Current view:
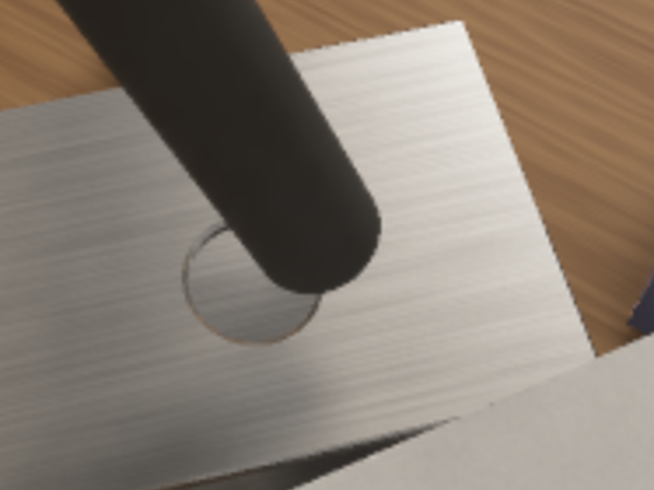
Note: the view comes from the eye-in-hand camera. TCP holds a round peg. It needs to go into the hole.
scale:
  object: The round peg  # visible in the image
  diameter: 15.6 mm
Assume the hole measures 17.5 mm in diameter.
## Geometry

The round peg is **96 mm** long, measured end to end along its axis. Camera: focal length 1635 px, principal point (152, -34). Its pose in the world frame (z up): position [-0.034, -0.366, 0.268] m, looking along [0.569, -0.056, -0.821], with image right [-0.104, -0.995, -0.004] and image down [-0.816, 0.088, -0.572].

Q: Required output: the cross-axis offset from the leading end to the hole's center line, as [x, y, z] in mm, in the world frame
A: [7.0, 5.6, 0.0]

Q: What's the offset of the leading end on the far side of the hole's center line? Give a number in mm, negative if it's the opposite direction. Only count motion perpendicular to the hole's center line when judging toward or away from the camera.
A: -5.1

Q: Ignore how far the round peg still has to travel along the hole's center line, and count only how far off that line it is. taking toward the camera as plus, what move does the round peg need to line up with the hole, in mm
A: -5.1 mm

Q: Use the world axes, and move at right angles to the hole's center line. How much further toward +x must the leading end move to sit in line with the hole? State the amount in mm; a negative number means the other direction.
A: 7.0

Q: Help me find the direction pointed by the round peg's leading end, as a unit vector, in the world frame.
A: [-0.05, -0.35, -0.93]

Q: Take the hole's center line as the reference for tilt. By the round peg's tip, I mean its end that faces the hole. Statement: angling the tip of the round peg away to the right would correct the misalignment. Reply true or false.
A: false

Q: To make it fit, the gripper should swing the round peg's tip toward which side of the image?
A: Left

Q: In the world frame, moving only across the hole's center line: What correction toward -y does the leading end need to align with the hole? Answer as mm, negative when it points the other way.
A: -5.6
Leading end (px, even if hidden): (318, 235)
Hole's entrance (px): (253, 278)
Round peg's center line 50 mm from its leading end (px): (168, 13)
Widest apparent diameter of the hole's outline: 131 px
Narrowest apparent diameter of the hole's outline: 120 px
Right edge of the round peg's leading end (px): (376, 235)
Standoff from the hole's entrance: 26.4 mm
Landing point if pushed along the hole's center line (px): (302, 322)
